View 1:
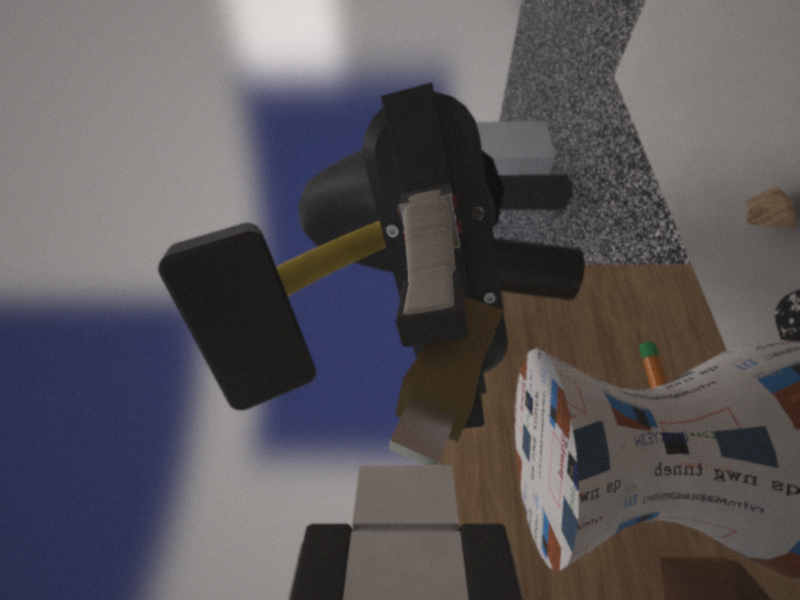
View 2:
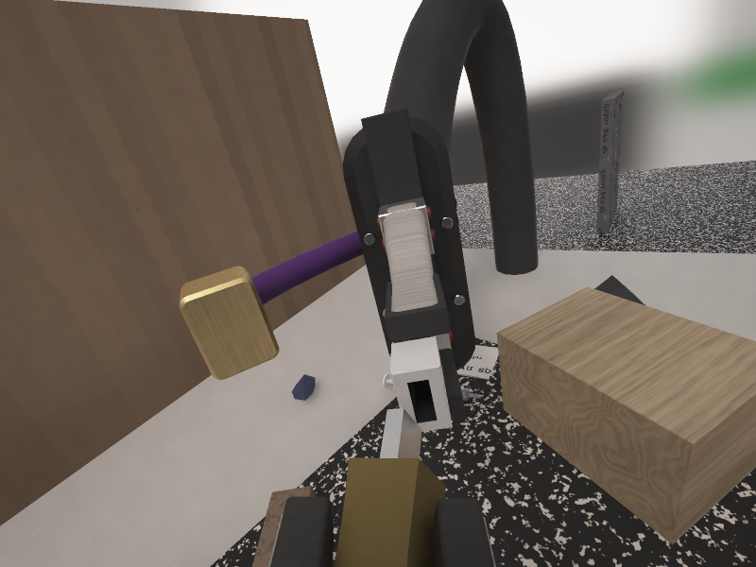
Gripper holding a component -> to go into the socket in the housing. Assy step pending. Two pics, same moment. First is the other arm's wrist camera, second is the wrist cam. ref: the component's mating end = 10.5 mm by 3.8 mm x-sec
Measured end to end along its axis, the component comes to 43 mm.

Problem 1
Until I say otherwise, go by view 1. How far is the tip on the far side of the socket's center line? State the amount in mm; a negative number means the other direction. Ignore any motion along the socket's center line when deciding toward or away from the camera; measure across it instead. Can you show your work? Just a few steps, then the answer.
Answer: View 1: tip at (413, 455), socket at (405, 482)
View 2: tip at (405, 419), socket at (422, 402)
Let g be the gap along the axis, d the offset away from view 1's camera, and s the offset to the right in view 1
s ≈ 1.5 mm
In view 1 it looks 4.9 mm out along the axis: 0.79 g - 0.61 d + 0.01 s = 4.9
In view 2 it looks -4.0 mm across the axis (right is positive): 0.99 d + 0.1 s = -4.0
Solving: g = 2.9 mm, d = -4.2 mm
Answer: -4.2
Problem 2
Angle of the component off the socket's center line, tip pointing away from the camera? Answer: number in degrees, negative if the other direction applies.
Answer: 12
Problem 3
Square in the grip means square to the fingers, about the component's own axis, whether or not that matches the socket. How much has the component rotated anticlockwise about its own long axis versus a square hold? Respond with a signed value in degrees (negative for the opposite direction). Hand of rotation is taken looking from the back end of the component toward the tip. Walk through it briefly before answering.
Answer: Across its tip, its midline runs from (390, 445) to (436, 466)
Square in the fingers, that would run from (391, 451) to (436, 460)
So it's rolled about 25° anticlockwise
Answer: 25
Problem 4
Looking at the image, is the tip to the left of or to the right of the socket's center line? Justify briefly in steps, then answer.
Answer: Tip at (413, 455), socket at (405, 482)
Gap along the axis ≈ 2.9 mm
Pushed straight in, it lands at (413, 467)
Its miss has a component of 7.8 px to the right
Scale that way ≈ 5.16 px/mm
Offset = 7.8 / 5.16 = 1.5 mm
Answer: right
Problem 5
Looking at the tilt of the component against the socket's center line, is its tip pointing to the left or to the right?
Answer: left
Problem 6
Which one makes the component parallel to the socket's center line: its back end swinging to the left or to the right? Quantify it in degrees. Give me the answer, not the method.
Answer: left, 22 degrees
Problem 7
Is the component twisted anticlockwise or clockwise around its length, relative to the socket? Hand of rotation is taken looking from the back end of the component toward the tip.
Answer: anticlockwise
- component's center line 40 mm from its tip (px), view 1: (466, 325)
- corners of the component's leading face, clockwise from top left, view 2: (388, 409), (403, 408), (421, 428), (406, 429)
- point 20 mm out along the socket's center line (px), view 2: (429, 480)
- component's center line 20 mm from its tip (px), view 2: (392, 526)
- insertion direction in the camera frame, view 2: [0.04, -0.40, 0.91]
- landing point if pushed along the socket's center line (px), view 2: (404, 410)
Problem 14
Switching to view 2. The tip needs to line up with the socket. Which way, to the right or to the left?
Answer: right
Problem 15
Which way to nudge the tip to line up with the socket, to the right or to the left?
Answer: right
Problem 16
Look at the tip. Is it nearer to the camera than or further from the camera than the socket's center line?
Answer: further
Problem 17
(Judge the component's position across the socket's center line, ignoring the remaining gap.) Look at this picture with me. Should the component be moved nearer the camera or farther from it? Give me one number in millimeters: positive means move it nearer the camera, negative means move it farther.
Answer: +2.1 mm
